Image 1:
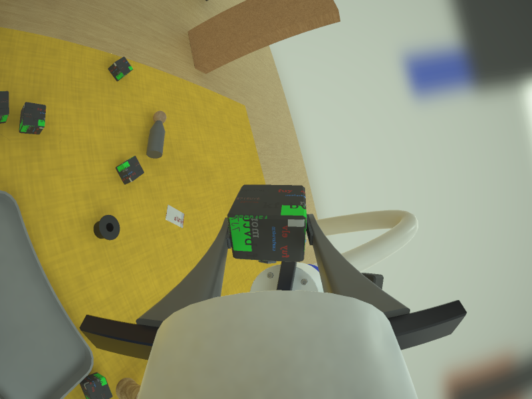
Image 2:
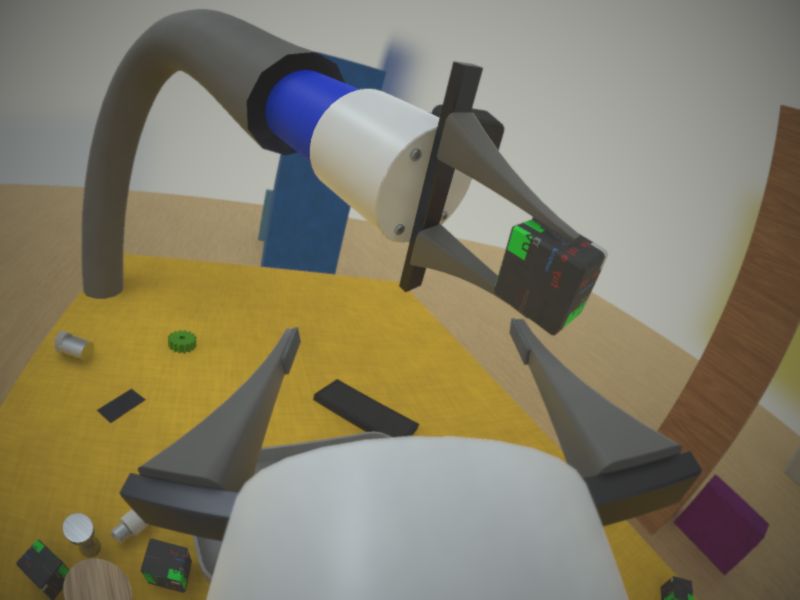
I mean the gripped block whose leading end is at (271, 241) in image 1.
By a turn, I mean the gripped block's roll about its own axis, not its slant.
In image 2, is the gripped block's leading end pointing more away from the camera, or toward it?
Toward

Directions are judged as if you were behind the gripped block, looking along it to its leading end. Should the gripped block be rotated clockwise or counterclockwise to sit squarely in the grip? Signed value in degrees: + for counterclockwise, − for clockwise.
7

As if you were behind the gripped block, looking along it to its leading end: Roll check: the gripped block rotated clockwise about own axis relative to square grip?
Yes
